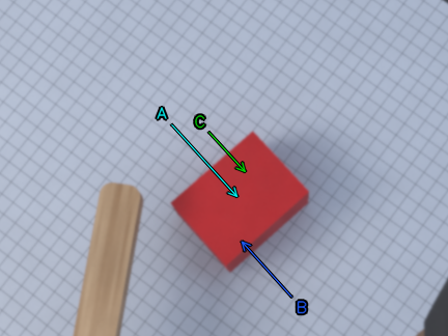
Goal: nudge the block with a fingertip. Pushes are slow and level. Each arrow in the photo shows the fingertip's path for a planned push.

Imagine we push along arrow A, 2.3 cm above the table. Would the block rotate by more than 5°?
No
